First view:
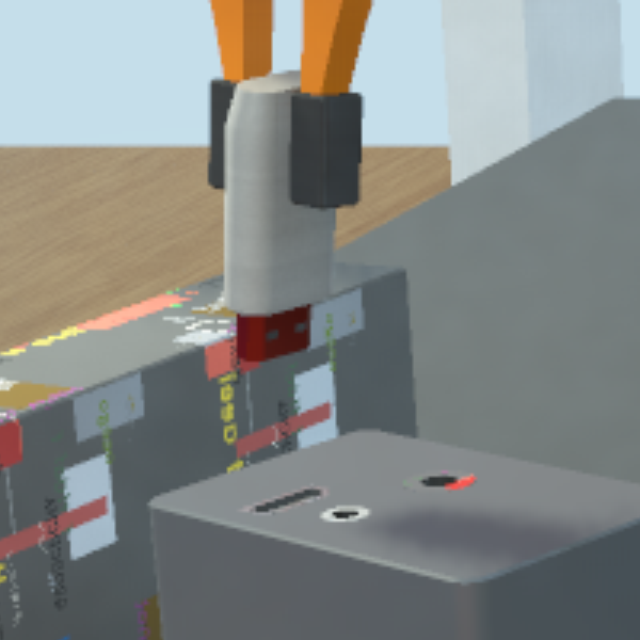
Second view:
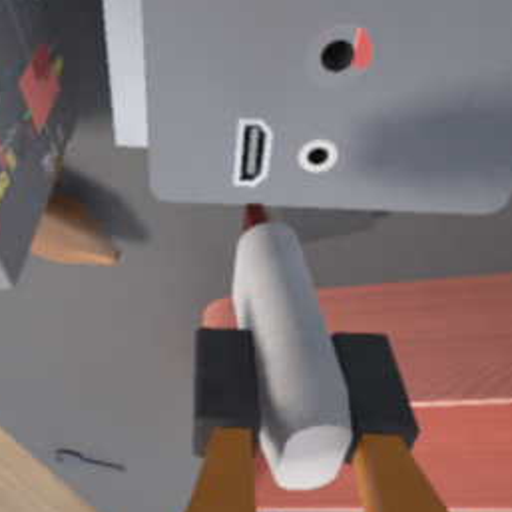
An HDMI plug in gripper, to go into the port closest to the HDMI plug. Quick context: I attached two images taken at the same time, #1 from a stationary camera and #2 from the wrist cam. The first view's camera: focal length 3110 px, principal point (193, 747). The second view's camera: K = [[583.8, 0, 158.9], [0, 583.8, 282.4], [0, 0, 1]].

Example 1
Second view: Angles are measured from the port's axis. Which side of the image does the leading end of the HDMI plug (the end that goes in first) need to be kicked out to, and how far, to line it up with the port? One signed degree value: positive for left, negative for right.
-9°
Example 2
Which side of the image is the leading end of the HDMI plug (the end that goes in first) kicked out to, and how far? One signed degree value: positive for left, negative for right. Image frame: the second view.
9°
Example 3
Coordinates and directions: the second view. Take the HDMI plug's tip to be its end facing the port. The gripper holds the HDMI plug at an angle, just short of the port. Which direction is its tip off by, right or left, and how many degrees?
Left, 9 degrees
